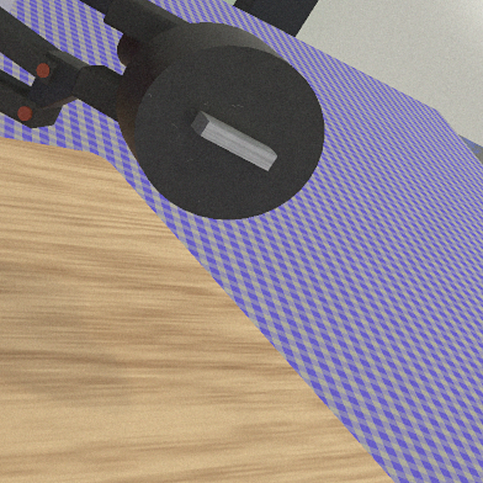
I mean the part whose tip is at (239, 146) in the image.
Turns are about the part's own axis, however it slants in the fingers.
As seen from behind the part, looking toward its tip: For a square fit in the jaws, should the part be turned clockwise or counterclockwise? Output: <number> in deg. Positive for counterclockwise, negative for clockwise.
-6
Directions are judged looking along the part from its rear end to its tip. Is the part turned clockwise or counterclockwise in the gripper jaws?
counterclockwise
